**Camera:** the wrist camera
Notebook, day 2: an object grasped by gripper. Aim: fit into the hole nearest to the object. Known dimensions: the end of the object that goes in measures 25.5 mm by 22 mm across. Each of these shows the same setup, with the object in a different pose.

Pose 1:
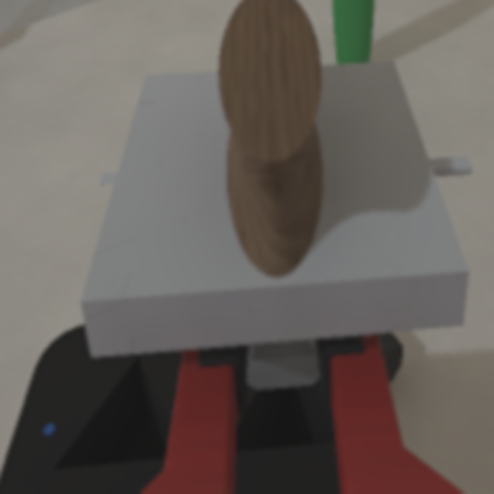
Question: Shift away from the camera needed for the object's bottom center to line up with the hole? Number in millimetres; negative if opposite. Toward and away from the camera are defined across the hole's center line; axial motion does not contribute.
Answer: 0
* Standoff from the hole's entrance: 12 mm

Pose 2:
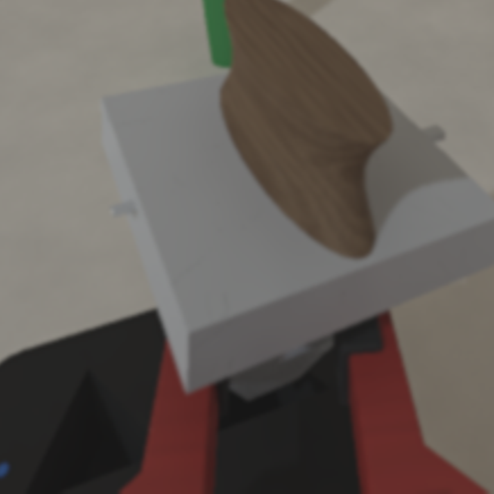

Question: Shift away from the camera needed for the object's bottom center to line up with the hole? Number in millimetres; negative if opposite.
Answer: +2
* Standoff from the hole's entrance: 3 mm
